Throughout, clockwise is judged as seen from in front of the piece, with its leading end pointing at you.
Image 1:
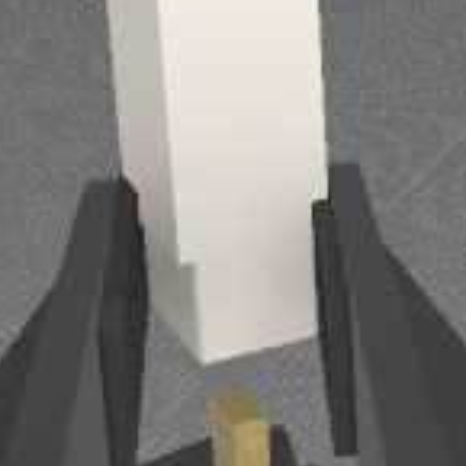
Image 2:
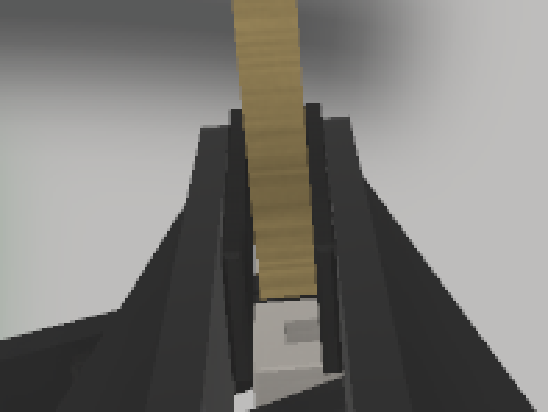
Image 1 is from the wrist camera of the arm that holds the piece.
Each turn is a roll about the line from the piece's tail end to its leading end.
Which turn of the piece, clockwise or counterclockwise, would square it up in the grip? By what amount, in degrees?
counterclockwise, 21 degrees
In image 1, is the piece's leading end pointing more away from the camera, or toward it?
away
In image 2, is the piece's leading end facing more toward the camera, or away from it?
toward
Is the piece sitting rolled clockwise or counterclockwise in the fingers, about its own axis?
clockwise
